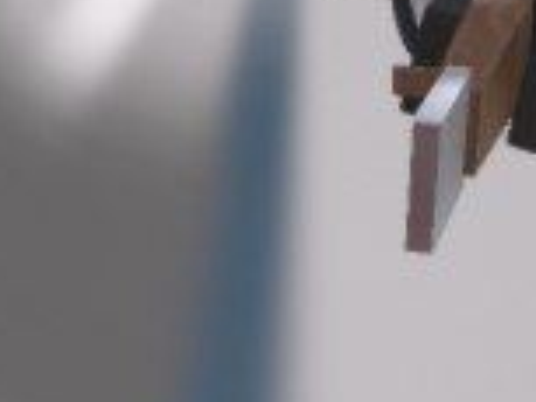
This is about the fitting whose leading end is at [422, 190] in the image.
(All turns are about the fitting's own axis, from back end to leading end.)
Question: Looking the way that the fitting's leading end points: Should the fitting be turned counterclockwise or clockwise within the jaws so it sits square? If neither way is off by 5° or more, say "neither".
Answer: counterclockwise
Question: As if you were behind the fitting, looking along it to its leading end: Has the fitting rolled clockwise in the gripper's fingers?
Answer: yes
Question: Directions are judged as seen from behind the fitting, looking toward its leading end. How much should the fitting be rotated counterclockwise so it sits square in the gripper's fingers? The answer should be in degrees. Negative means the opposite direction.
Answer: 11
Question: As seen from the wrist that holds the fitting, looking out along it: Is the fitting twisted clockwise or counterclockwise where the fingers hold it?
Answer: clockwise
